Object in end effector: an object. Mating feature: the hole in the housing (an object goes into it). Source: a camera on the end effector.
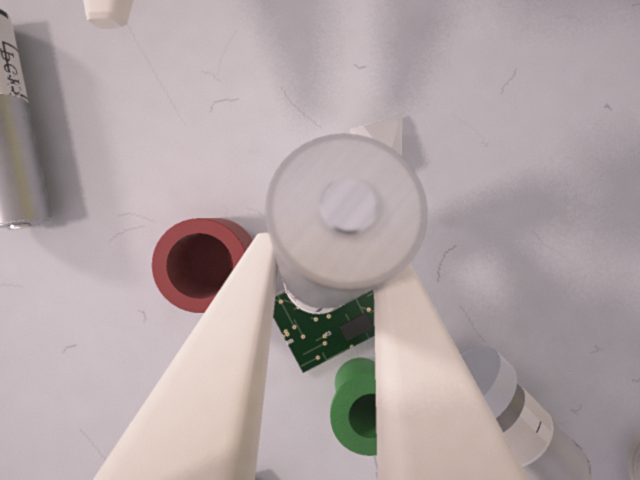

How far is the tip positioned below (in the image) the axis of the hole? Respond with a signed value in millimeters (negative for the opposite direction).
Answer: 2
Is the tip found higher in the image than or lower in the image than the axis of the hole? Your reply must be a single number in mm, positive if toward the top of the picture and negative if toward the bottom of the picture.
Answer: -2
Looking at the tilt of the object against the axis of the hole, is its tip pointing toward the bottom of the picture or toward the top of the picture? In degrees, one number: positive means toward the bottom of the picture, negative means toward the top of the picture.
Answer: 15.6
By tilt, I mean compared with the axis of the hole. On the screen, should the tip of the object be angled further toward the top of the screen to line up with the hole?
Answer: Yes
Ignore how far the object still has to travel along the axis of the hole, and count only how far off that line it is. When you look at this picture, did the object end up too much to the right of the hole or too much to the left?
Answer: right
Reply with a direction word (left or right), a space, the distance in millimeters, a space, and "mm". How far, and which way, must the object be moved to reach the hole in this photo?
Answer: left 34 mm
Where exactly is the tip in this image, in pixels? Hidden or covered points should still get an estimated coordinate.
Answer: [318, 278]
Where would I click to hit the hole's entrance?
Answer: [199, 266]
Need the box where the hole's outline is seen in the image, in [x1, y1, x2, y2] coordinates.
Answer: [166, 233, 233, 298]
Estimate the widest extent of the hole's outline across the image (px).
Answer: 67
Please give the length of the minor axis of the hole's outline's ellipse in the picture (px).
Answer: 65
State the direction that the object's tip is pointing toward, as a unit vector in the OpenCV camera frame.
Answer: [-0.05, 0.21, 0.98]
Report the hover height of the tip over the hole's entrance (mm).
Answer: 11
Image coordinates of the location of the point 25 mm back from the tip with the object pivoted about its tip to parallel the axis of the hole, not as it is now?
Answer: [322, 297]
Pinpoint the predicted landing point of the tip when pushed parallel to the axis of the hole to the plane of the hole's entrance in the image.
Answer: [316, 273]
